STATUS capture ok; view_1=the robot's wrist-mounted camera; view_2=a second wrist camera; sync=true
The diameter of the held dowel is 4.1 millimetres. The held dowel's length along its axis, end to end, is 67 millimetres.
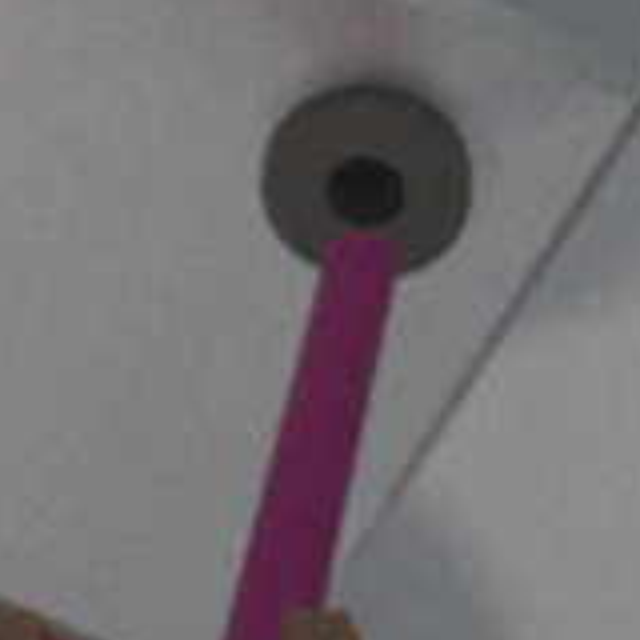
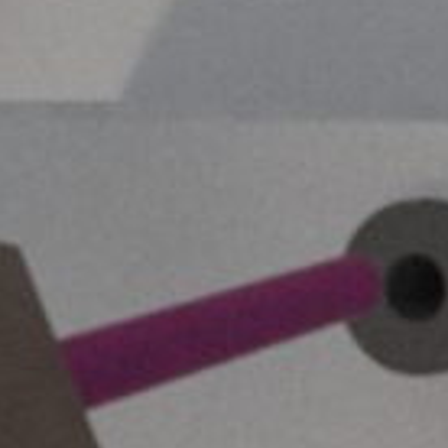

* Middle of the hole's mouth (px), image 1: [365, 192]
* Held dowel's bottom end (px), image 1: [362, 261]
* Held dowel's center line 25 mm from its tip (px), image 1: [277, 607]
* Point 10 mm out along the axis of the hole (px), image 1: [360, 294]
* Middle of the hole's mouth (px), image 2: [415, 288]
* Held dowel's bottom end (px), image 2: [354, 284]
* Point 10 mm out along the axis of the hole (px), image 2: [342, 298]
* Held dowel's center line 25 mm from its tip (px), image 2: [91, 369]
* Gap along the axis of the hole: 8.0 mm
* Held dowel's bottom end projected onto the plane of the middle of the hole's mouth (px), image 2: [411, 277]
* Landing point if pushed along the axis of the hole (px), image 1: [366, 181]

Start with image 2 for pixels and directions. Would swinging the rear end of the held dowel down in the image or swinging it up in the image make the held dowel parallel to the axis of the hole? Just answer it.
Up

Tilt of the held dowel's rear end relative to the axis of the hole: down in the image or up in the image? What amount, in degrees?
Down, 6°

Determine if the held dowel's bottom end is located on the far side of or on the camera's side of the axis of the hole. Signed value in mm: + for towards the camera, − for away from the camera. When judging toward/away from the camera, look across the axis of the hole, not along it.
-0.2

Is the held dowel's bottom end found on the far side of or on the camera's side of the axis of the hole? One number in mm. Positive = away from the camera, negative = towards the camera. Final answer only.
0.2

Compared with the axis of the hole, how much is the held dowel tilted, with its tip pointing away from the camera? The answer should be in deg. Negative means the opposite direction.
-5

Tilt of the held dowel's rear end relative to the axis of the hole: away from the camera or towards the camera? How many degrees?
Away, 5°

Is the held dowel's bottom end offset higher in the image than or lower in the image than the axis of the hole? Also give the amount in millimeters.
Higher, 0.7 mm

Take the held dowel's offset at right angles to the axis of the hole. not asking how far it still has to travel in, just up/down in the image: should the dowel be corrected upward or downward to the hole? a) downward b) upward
a

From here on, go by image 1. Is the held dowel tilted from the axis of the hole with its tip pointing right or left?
Right

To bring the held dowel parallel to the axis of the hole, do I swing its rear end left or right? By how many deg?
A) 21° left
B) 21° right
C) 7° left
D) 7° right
D

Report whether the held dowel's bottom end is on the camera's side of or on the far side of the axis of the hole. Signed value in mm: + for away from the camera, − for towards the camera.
-0.8
